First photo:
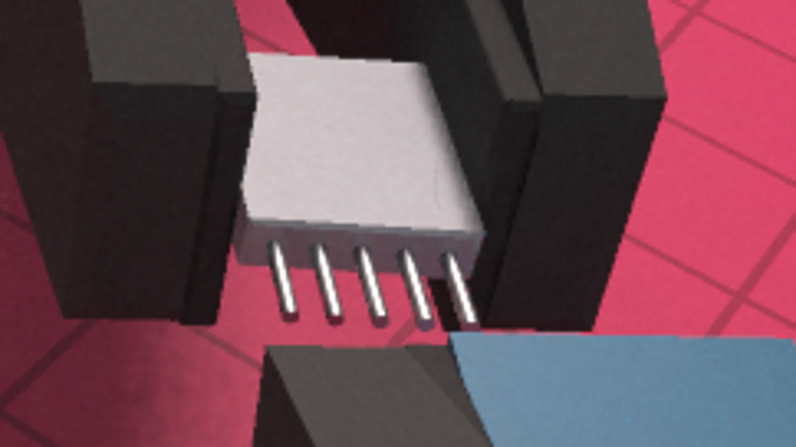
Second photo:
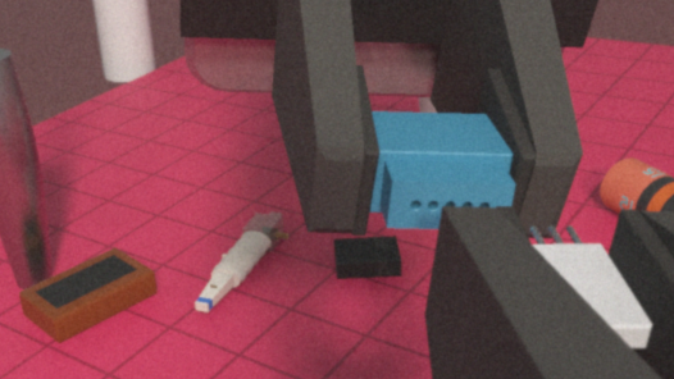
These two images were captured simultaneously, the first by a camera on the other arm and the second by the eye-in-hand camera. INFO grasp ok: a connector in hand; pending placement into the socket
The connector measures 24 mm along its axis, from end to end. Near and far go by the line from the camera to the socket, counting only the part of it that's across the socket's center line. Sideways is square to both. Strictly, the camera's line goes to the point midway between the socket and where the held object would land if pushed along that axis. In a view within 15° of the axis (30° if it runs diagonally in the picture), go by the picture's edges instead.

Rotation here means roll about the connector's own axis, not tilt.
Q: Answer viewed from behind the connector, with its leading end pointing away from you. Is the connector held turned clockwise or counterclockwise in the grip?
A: counterclockwise
